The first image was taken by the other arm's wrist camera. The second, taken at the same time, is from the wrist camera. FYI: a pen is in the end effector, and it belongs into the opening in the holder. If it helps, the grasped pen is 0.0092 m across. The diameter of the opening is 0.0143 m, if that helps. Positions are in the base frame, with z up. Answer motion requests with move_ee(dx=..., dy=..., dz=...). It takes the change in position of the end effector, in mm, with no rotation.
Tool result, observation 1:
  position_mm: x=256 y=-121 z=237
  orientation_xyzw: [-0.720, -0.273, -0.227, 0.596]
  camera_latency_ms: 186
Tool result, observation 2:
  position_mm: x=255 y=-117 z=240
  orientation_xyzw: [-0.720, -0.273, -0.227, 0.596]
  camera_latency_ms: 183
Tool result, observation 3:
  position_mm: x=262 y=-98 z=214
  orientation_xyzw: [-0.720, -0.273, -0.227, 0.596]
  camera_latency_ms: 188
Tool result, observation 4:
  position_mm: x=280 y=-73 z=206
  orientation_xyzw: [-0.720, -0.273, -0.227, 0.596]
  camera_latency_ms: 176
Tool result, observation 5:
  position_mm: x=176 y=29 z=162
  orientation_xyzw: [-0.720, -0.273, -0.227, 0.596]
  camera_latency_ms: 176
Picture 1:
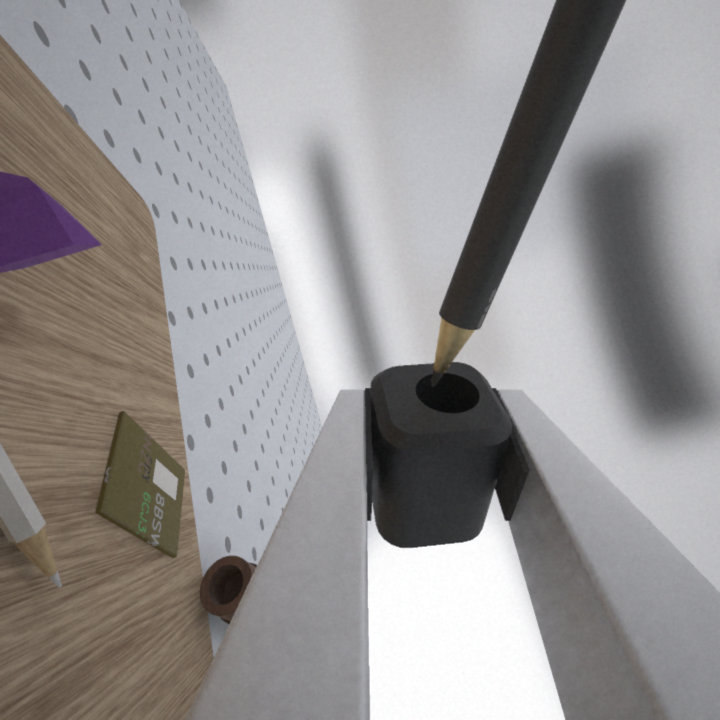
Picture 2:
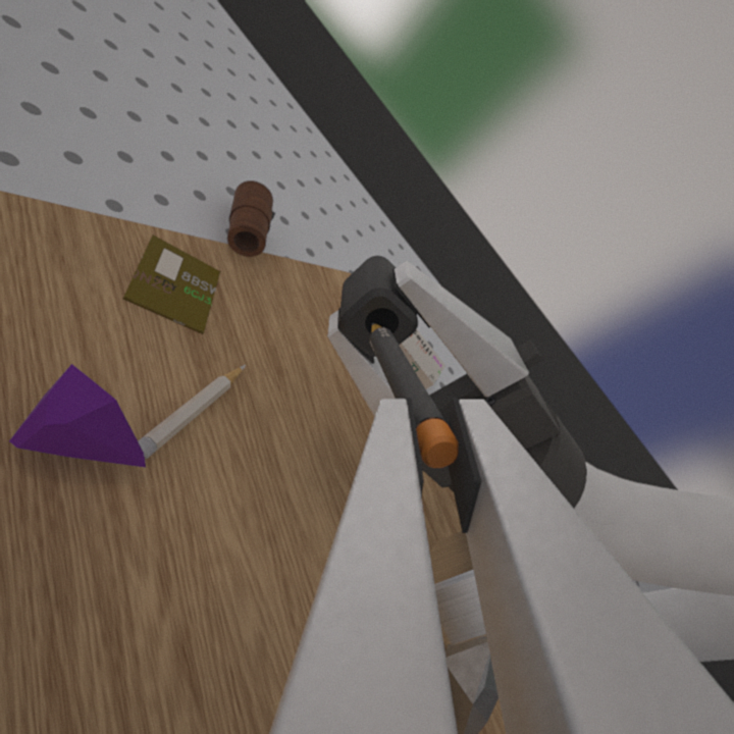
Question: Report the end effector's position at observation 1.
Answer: x=256 y=-121 z=237
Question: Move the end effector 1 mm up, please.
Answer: move_ee(dx=0, dy=0, dz=1)
